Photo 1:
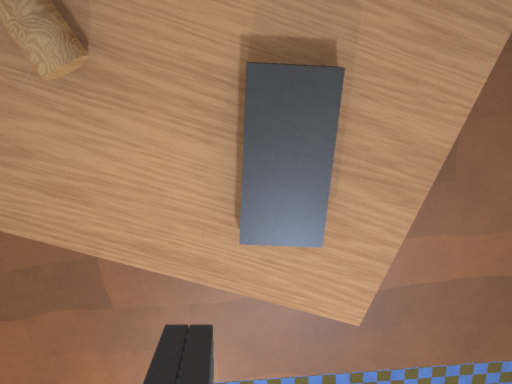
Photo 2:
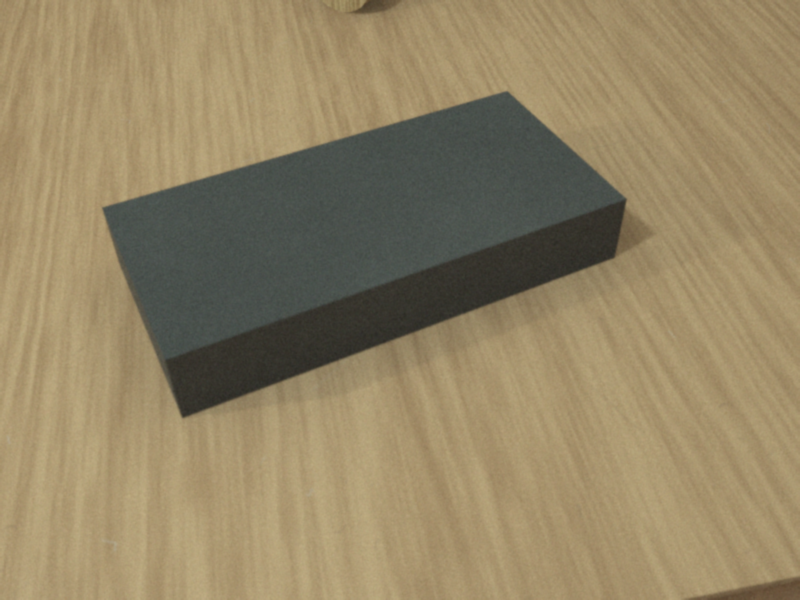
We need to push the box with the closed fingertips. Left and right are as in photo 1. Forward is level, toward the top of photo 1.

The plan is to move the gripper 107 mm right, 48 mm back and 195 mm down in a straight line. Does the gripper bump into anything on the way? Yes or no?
No
